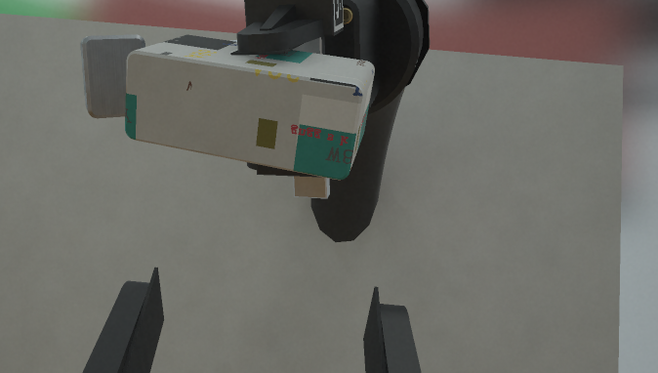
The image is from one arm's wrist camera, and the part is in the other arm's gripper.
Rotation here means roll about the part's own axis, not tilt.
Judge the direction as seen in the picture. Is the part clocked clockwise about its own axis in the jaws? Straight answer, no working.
yes
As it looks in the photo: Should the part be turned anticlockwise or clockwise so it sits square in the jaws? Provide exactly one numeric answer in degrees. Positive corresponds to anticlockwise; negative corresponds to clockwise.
+10.3
